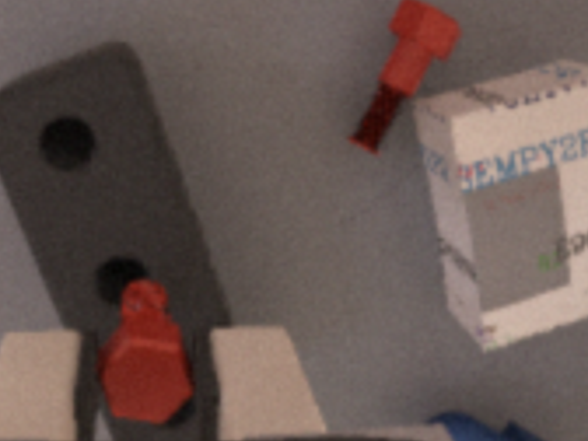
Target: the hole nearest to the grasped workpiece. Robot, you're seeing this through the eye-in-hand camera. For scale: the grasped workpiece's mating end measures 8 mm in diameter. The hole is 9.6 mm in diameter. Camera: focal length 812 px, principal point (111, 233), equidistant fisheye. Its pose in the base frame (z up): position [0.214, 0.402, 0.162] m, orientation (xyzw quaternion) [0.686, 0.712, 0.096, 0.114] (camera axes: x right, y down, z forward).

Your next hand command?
Shift the grasped workpiece 4 mm left and 2 mm to the near side. Then guide it straight in.
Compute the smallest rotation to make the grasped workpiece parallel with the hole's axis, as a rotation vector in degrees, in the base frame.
[0, 0, 0]
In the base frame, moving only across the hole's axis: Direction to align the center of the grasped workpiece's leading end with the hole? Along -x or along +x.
-x
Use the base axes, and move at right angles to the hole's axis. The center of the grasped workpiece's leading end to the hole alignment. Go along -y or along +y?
-y
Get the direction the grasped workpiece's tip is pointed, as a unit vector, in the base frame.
[0.00, 0.00, -1.00]
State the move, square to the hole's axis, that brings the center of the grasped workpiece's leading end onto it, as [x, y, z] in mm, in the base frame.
[-2.0, -4.0, 0.0]
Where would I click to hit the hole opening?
(122, 283)
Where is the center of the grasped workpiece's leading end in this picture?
(144, 300)
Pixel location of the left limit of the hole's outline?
(95, 283)
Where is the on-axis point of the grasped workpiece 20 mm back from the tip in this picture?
(145, 349)
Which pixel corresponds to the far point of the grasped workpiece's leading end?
(144, 320)
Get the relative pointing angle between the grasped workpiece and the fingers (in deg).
0
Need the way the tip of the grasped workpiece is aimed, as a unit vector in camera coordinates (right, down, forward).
[0.03, -0.29, 0.96]
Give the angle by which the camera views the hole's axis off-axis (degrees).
21
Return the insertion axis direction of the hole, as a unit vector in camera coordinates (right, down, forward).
[0.03, -0.29, 0.96]
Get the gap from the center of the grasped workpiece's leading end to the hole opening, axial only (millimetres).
2
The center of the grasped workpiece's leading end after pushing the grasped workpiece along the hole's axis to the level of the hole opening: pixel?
(144, 295)
